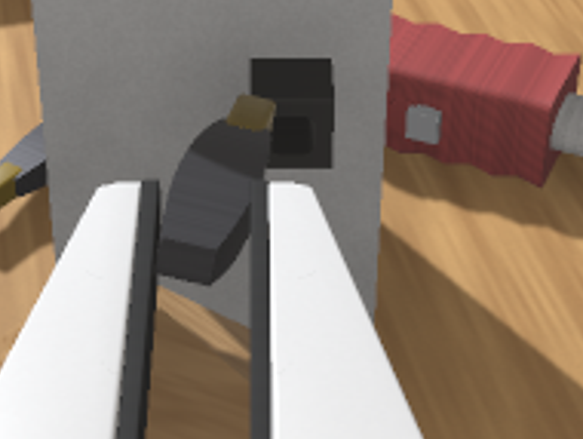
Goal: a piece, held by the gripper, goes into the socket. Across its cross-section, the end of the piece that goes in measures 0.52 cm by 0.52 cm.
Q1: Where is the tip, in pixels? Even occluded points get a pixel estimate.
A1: (254, 114)
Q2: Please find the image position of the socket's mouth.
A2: (291, 135)
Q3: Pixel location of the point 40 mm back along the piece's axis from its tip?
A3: (200, 228)
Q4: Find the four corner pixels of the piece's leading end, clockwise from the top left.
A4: (238, 92), (277, 100), (269, 137), (231, 128)
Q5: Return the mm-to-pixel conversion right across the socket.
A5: 7.6
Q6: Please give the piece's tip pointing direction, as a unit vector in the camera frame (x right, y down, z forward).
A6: [0.14, -0.34, 0.93]
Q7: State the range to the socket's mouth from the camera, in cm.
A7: 21.0 cm
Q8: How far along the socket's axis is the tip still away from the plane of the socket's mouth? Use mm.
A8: 1 mm
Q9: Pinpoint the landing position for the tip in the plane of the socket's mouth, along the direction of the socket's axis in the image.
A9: (254, 110)
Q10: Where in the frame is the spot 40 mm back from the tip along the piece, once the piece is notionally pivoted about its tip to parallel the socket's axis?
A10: (253, 314)
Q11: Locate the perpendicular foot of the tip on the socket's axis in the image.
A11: (291, 140)
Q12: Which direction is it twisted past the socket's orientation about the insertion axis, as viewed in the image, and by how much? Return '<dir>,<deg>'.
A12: clockwise,9.8
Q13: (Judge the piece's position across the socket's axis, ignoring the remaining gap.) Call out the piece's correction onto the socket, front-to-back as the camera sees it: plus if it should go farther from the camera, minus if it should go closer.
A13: +4 mm
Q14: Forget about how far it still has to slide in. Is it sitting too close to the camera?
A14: Yes
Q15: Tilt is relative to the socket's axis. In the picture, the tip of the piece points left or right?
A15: right
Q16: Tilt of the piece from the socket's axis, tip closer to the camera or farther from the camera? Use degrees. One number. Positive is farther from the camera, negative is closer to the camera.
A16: 15.3
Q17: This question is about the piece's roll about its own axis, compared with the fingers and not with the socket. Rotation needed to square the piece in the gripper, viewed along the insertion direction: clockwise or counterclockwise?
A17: Counterclockwise
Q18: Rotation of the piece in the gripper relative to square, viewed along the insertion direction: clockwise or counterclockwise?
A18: Clockwise
